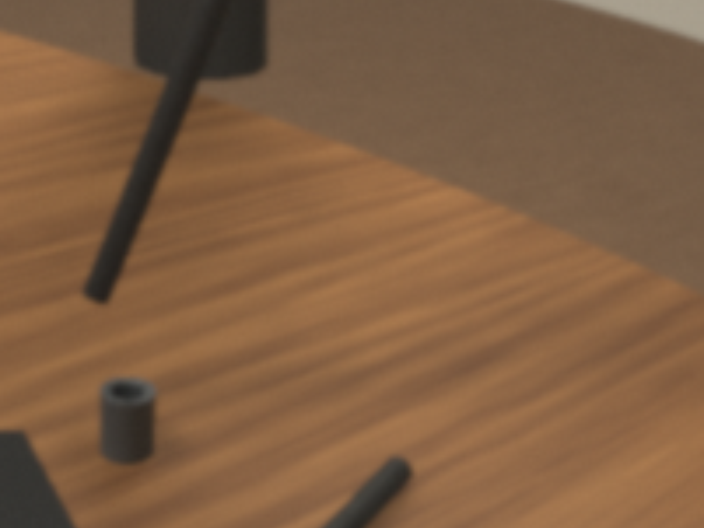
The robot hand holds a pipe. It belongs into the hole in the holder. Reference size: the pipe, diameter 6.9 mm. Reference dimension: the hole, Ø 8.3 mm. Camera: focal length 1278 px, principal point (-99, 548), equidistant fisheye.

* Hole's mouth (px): (127, 390)
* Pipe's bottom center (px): (95, 296)
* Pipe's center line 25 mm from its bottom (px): (132, 206)
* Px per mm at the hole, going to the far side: 2.1
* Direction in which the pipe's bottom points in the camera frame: [-0.26, 0.72, 0.65]
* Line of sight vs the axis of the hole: 60.9°
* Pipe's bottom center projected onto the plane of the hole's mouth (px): (96, 346)

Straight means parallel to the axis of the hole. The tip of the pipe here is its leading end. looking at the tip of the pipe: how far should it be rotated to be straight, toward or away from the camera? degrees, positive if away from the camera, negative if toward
-3.5°

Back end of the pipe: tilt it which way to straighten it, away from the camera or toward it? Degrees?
Away from the camera, 3.5°

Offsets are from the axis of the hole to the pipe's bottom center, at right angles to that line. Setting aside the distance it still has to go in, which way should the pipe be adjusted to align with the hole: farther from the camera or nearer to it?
Nearer

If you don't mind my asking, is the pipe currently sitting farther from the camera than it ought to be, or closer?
farther

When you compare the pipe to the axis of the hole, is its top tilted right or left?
Right

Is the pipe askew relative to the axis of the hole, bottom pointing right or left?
Left
